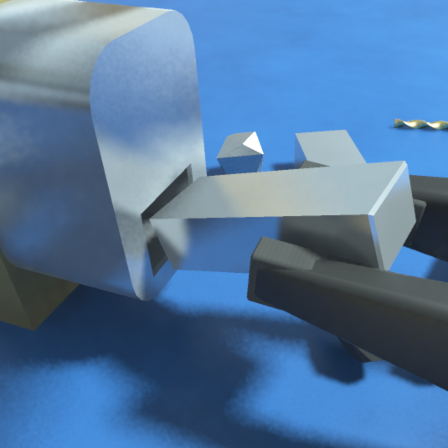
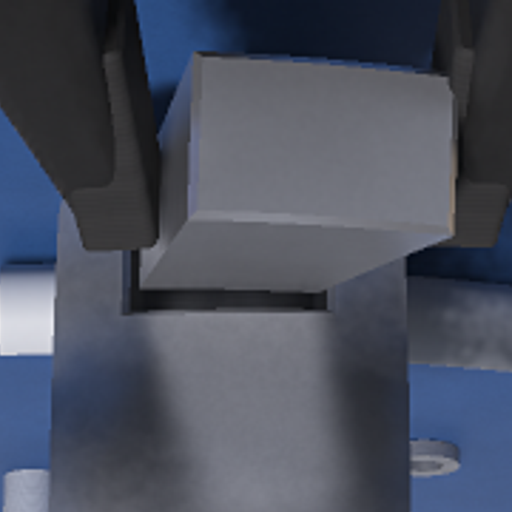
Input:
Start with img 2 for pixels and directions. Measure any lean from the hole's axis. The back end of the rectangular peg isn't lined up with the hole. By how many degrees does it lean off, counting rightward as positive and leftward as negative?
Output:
+8°
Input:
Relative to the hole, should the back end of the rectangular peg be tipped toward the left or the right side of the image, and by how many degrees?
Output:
Toward the left side, 8 degrees
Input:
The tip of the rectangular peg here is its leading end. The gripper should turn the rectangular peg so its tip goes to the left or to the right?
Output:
So the tip goes to the right.
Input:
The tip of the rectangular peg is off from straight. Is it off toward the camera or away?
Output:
away
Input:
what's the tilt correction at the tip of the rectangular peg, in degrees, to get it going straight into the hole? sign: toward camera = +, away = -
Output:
+19°
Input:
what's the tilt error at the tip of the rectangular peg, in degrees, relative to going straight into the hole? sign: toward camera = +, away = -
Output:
-19°
